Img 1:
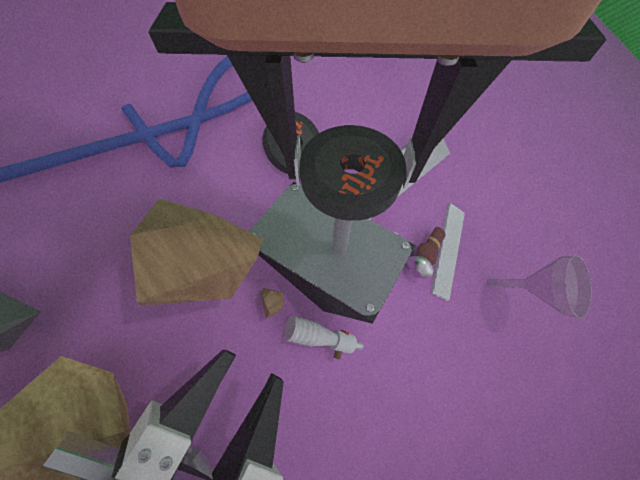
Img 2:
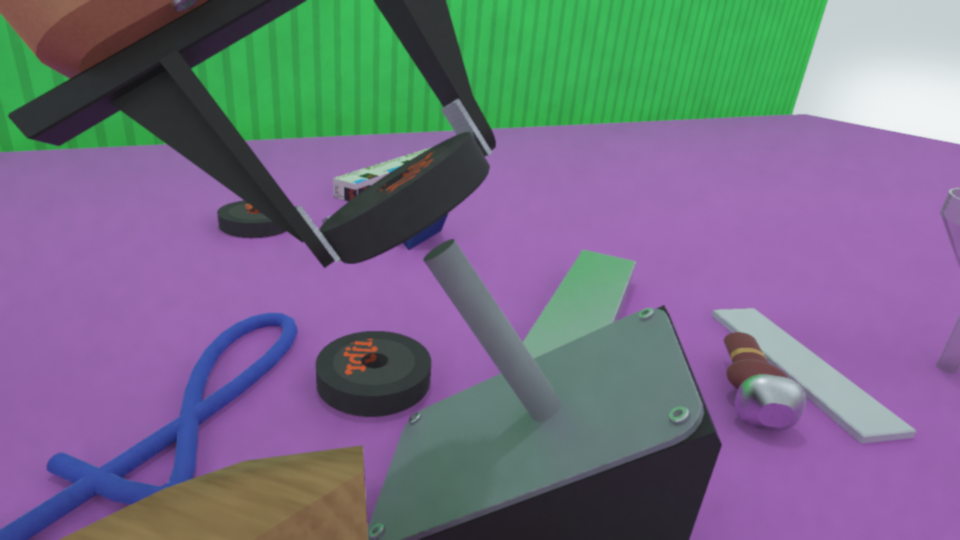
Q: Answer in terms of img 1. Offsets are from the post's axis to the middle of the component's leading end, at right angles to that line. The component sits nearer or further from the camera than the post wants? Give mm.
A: Further, 3 mm.
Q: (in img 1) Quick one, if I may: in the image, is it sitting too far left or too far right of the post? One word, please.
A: right
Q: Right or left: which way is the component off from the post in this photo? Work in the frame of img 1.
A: It's off to the right.
